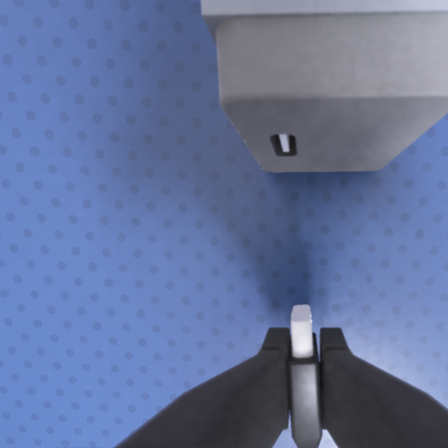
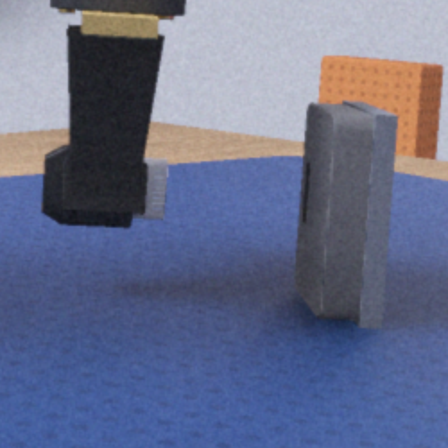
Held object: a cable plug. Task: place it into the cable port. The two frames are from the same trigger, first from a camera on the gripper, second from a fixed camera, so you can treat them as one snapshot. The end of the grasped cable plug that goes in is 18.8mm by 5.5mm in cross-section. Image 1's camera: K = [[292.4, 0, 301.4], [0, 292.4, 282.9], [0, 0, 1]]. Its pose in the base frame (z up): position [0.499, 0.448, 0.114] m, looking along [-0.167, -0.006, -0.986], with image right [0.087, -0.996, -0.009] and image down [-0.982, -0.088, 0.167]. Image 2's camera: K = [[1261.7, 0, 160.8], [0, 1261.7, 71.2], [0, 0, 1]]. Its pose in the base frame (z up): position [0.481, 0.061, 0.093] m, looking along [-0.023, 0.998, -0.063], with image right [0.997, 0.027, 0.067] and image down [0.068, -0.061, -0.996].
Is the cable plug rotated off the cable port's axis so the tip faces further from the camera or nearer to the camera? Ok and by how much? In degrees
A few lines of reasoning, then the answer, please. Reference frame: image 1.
If it were straight, the cable plug would be seen about 105° from end-on
It's seen about 105° from end-on
Its rear end leans 105 - 105 = 0°
=> 0°

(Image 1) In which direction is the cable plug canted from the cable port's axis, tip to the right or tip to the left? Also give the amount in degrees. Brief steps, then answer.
Tip at x=301, y=312
30 mm back along its center line: x=306, y=407
If it were straight, that would be at x=302, y=407
The difference has a component of 4.1 px to the right
At about 3.27 px/mm, that's 4.1 / 3.27 = 1.3 mm
Its rear end leans asin(1.3 / 30) = 2° that way, so its tip points to the left
=> 2° left

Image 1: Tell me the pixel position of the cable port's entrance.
x=284, y=146

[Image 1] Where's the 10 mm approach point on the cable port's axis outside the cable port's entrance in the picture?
x=285, y=186

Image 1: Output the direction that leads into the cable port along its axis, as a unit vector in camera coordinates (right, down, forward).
[-0.01, -0.99, -0.17]

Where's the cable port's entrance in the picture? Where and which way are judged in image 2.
x=306, y=192

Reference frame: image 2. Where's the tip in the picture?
x=165, y=189

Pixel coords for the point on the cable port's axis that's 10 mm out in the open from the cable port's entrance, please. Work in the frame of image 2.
x=274, y=191

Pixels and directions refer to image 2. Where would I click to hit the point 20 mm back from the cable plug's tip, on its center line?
x=100, y=186

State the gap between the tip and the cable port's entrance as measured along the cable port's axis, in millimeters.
44.8

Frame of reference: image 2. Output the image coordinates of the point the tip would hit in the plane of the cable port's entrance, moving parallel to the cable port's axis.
x=308, y=197

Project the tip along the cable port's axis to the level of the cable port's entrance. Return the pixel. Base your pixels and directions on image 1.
x=299, y=147
